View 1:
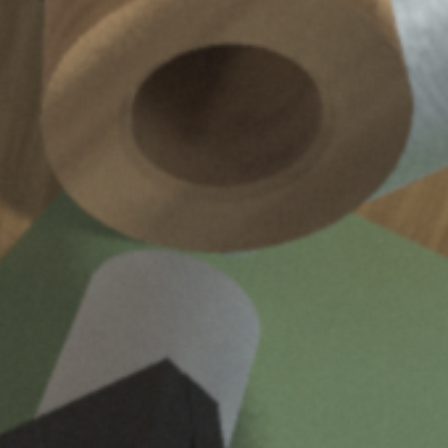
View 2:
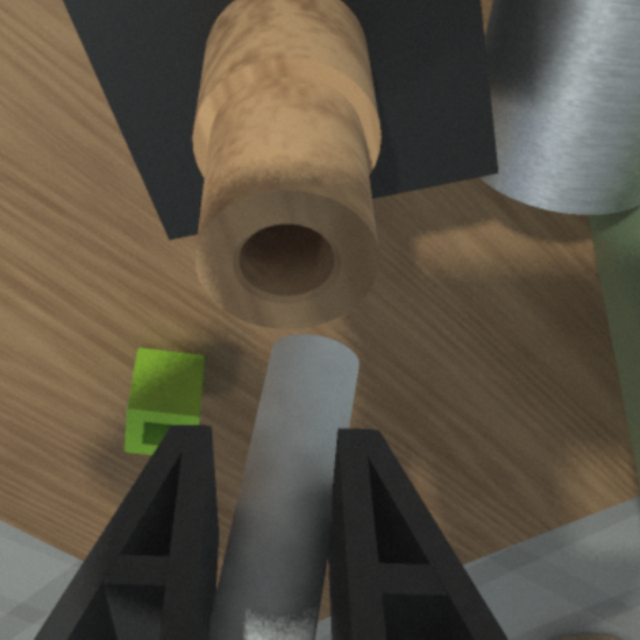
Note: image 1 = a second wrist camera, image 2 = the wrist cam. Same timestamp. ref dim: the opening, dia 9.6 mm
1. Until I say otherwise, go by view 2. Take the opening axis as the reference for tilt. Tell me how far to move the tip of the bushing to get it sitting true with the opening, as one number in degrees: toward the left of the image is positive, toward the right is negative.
11°
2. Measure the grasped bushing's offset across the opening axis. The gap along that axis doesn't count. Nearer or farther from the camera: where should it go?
nearer
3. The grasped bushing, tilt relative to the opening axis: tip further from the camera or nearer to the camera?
Nearer
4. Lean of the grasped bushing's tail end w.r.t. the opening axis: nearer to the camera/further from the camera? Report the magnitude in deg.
Further, 13 deg
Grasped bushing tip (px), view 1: (172, 314)
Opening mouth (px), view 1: (227, 125)
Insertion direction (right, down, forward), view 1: [-0.01, -0.64, 0.77]
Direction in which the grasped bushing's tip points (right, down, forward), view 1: [0.28, -0.60, 0.75]
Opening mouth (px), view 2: (286, 265)
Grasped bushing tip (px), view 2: (315, 357)
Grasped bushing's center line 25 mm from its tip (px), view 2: (263, 624)
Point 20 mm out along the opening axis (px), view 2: (287, 426)
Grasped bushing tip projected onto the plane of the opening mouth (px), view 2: (313, 305)
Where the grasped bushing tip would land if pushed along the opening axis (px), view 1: (166, 204)
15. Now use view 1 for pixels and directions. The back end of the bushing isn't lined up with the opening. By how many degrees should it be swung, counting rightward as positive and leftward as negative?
+17°
